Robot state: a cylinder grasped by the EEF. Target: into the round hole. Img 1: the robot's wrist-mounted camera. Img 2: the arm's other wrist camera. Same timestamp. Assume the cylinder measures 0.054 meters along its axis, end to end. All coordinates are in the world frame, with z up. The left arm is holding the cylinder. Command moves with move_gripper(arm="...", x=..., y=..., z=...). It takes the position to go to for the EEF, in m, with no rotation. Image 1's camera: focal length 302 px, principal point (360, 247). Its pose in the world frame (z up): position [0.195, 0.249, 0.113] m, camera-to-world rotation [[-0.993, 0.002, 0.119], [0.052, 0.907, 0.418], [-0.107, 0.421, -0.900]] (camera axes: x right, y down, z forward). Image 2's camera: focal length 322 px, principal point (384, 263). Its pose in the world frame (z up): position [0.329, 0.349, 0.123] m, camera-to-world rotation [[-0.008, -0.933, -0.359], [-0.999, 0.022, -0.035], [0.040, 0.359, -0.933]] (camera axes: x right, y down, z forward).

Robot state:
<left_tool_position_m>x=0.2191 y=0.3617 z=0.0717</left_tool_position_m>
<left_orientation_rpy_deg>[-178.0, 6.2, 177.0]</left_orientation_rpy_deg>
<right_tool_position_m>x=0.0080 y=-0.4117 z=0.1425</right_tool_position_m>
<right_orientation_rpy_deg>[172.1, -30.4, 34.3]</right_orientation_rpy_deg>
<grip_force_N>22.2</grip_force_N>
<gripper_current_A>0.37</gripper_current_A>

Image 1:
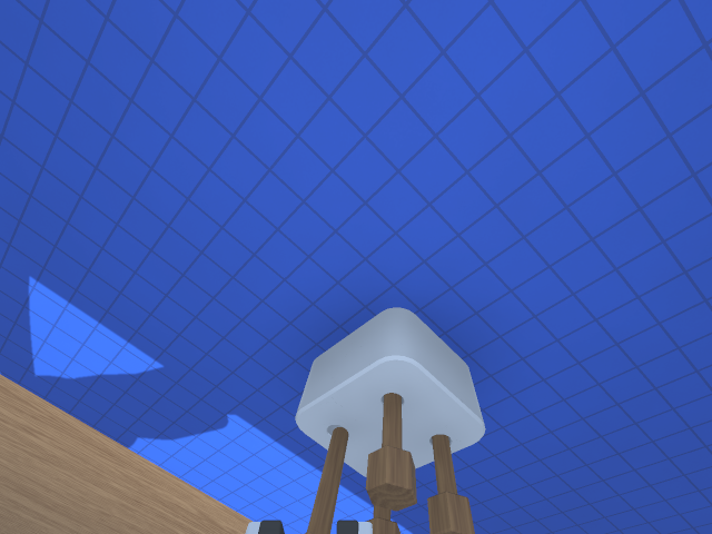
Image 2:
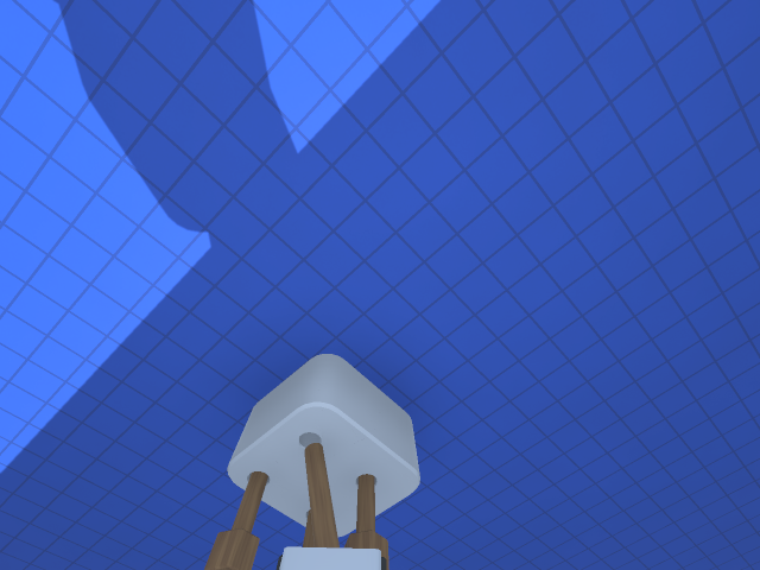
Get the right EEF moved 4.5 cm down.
move_gripper(arm="right", x=0.0080, y=-0.4117, z=0.0975)
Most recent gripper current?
0.37 A
